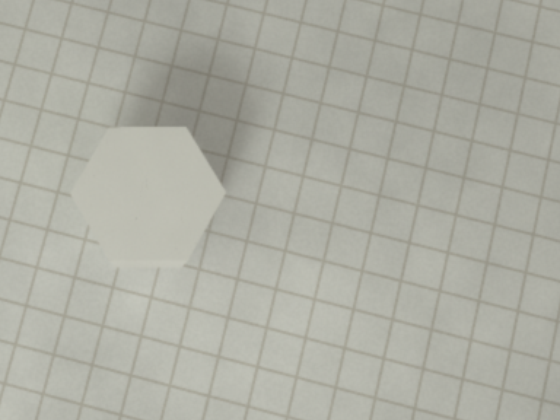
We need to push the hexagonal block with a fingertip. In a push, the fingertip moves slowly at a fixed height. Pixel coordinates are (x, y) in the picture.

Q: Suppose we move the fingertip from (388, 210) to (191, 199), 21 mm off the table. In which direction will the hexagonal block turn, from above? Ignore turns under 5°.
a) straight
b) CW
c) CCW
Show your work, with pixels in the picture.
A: In the picture, it goes mostly left.
The center of mass is at (147, 201). Projected to the push's height, it's at (147, 196).
The push's line passes through the center of mass.
Pushing left, through the center of mass, slides it with almost no turn.
Answer: a
